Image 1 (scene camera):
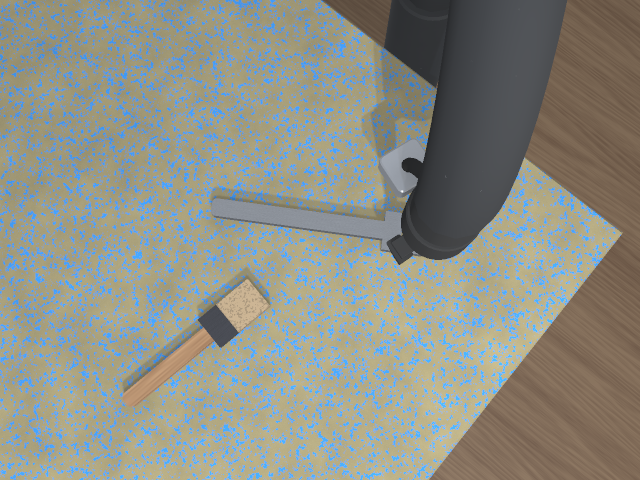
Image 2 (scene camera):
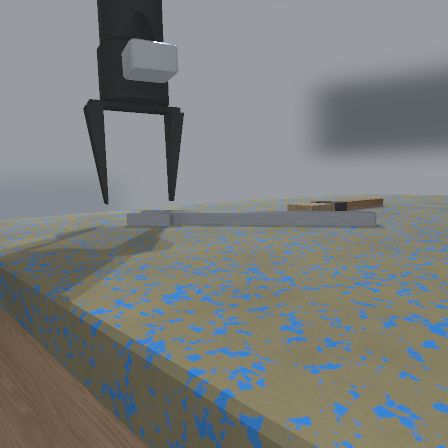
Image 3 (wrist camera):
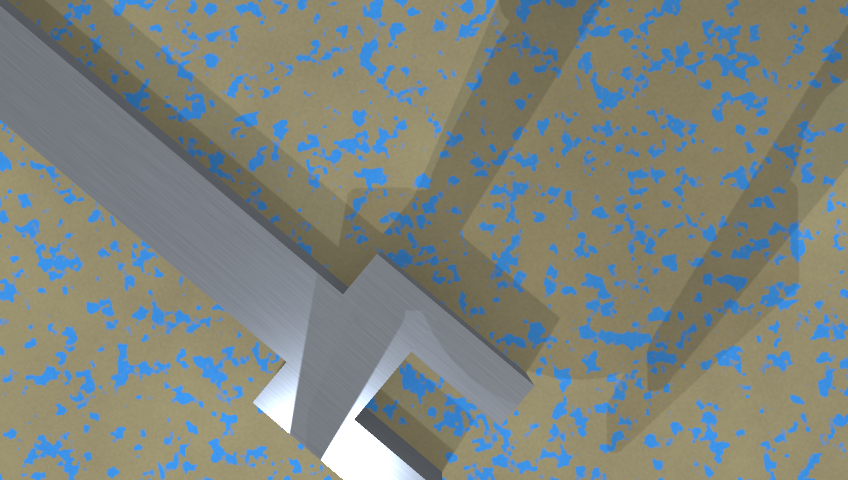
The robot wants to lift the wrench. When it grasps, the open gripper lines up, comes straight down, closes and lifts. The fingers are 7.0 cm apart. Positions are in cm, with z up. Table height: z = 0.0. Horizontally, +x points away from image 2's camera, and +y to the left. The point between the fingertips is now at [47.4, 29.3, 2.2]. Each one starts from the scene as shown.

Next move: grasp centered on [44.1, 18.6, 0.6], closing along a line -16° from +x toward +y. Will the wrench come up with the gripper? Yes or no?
Yes

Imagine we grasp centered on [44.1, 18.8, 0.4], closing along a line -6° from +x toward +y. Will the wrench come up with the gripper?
Yes.

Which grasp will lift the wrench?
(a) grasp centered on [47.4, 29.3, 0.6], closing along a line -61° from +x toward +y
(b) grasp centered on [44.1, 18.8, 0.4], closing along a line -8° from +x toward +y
(b)

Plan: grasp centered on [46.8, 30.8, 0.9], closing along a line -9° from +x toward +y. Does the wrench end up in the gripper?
No

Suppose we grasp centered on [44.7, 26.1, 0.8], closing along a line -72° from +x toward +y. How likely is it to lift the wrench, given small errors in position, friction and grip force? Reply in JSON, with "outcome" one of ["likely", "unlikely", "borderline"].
{"outcome": "unlikely"}

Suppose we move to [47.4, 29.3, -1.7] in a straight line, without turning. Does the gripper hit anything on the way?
Yes

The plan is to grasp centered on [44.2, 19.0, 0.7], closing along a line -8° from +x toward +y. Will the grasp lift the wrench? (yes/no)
yes

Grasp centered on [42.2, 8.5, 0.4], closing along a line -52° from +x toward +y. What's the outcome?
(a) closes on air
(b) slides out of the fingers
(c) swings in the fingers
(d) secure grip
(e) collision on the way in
c

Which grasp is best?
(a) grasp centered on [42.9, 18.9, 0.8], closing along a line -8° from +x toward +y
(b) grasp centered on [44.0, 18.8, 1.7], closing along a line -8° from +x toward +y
(a)
